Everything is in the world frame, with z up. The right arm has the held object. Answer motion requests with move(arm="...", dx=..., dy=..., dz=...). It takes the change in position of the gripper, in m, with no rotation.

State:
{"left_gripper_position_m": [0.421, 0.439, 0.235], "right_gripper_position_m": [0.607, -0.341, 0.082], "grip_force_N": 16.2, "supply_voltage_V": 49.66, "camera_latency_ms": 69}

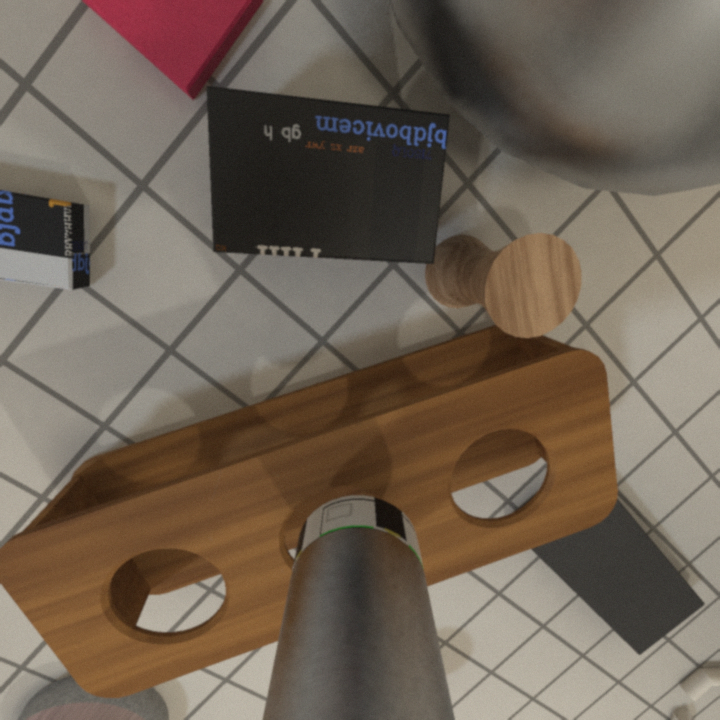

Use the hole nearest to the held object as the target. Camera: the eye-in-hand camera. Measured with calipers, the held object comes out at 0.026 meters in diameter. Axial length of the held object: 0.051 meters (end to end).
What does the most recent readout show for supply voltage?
49.66 V

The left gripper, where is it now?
[0.421, 0.439, 0.235]

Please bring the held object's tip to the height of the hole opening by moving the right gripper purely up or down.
move(arm="right", dx=0.000, dy=0.000, dz=-0.010)

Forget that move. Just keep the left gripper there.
move(arm="left", dx=0.000, dy=0.000, dz=0.000)
